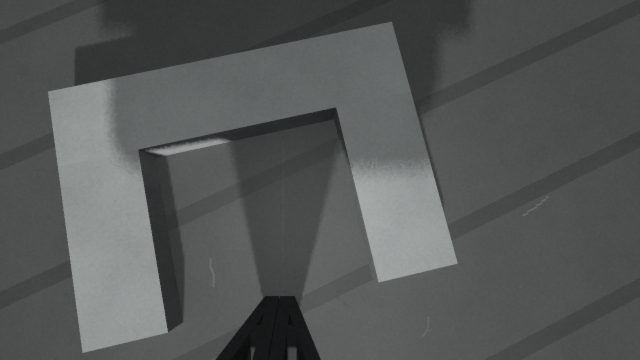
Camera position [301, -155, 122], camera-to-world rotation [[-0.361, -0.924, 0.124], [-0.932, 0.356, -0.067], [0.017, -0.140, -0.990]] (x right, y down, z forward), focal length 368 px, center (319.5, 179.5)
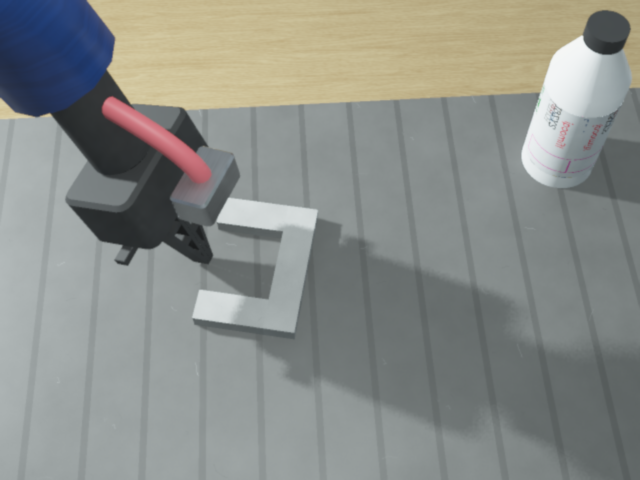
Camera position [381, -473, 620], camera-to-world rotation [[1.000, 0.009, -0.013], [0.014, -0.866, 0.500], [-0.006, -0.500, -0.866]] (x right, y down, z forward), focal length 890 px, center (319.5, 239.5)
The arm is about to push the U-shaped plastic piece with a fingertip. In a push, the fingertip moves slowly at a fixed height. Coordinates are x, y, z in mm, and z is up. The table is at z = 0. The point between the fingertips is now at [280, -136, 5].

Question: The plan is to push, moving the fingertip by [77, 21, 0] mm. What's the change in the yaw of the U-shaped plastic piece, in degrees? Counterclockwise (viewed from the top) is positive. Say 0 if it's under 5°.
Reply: -18
